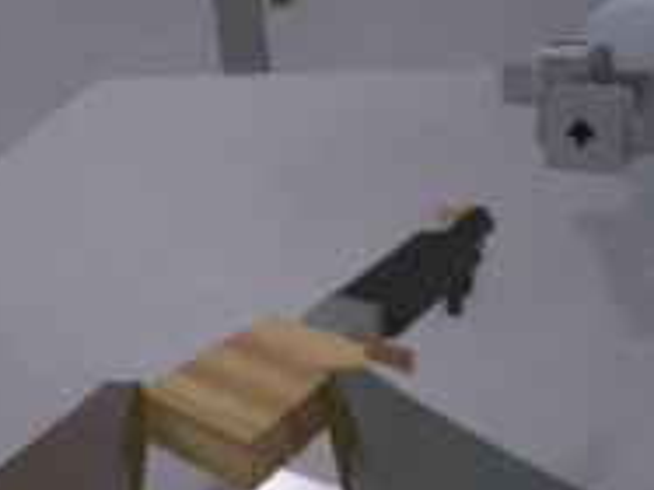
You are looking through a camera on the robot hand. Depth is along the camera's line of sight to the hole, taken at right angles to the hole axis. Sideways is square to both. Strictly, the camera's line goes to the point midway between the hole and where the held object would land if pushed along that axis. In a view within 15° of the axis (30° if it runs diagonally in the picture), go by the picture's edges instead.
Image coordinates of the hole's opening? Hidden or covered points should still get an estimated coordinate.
(580, 132)
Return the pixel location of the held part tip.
(483, 218)
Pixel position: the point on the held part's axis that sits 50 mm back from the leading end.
(342, 332)
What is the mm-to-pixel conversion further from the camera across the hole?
3.4
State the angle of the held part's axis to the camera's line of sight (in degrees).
33°
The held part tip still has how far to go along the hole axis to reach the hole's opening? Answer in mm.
Can't tell exactly at this size: about 49 to 73 mm. A closer look would help.
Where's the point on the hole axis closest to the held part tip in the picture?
(477, 197)
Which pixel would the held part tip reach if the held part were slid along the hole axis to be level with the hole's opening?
(585, 147)
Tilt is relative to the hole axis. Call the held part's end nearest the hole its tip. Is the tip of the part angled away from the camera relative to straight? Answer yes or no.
no
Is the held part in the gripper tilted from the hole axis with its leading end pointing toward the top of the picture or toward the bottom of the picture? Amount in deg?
up, 4°
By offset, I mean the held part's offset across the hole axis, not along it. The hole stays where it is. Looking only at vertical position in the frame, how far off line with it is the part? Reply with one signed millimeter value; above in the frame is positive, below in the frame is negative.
-4.1 mm
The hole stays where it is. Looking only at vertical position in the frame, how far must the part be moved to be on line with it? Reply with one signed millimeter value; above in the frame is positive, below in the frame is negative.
+4.1 mm
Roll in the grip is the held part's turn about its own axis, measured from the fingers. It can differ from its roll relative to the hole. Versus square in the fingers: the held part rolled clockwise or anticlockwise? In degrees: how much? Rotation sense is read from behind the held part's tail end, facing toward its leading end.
Hard to tell from this view: somewhere between 3° clockwise and 33° anticlockwise. I'd look again from closer, or from another side.
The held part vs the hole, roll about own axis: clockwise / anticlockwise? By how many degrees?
Hard to tell from this view: probably between 32° clockwise and 4° anticlockwise. I'd look again from closer, or from another side.
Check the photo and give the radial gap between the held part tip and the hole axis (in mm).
4.3 mm
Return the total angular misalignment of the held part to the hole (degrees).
5°
